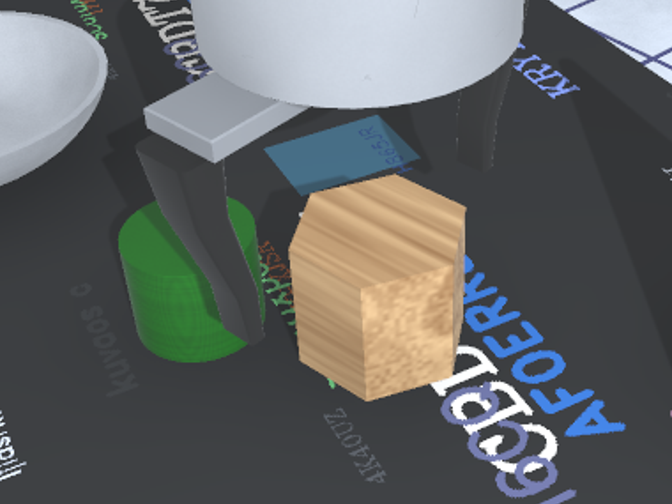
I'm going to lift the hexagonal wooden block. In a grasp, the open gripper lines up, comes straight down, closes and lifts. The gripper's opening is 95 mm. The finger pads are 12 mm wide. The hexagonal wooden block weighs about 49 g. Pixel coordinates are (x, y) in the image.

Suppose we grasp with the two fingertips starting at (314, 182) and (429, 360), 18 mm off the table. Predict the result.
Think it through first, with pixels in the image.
Way in: clear.
The fingers overlap it by 26 mm from their tips.
Width at the pads: 46 mm
Once gripped, the pads press on it head-on.
Weight: about 49 g
Center of mass: (381, 285), 2 mm horizontally from the middle of where it's gripped
The pads can hold that.
Answer: It's held firmly, and lifts cleanly.
